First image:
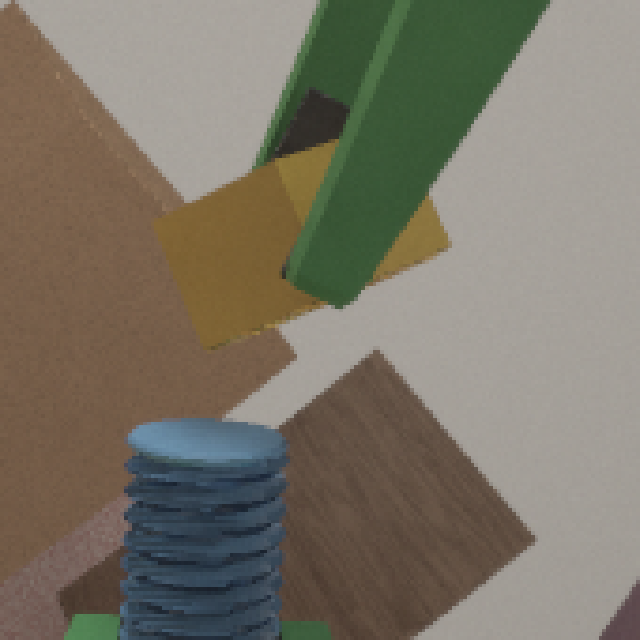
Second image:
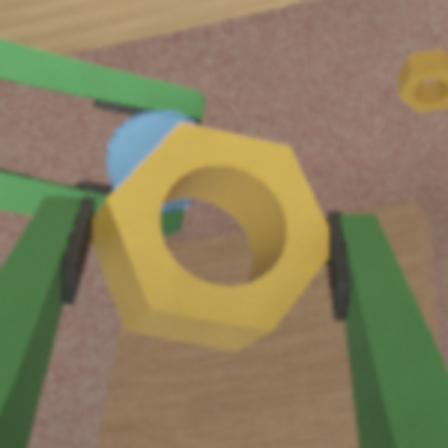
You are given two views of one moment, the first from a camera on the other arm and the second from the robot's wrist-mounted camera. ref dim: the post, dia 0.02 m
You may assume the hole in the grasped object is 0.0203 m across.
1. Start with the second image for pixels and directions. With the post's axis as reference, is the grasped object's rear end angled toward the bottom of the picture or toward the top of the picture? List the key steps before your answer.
Leading end at [194, 253]
10 mm back along its center line: [211, 237]
If it were straight, that would be at [195, 260]
The difference has a component of 22.3 px toward the top of the picture
At about 6.0 px/mm, that's 22.3 / 6.0 = 3.7 mm
Its rear end leans asin(3.7 / 10) = 22° that way, so its leading end points toward the bottom of the picture
Answer: Up
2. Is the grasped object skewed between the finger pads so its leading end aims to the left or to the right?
Left
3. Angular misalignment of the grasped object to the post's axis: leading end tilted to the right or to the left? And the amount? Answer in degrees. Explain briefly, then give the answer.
Leading end at [194, 253]
10 mm back along its center line: [211, 237]
If it were straight, that would be at [195, 260]
The difference has a component of 16.0 px to the right
At about 6.37 px/mm, that's 16.0 / 6.37 = 2.5 mm
Its rear end leans asin(2.5 / 10) = 14° that way, so its leading end points to the left
Answer: Left, 14°
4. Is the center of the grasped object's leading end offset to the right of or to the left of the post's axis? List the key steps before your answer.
Leading end at [194, 253], post at [159, 161]
Gap along the axis ≈ 15.5 mm
Pushed straight on, it lands at [191, 244]
Its miss has a component of 33.2 px to the right
Scale that way ≈ 5.54 px/mm
Offset = 33.2 / 5.54 = 6.0 mm
Answer: Right
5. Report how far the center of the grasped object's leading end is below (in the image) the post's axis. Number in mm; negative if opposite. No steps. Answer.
15.6
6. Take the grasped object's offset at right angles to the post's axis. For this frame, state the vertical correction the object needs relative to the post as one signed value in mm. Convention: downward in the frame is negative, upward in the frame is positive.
+15.6 mm
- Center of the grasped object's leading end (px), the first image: [327, 303]
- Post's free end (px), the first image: [208, 435]
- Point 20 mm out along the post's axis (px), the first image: [214, 273]
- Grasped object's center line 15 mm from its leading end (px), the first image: [281, 195]
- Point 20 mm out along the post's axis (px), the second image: [158, 164]
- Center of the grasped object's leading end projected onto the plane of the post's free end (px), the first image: [321, 422]
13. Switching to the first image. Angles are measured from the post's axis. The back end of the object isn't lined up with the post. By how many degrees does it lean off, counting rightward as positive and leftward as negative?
-25°
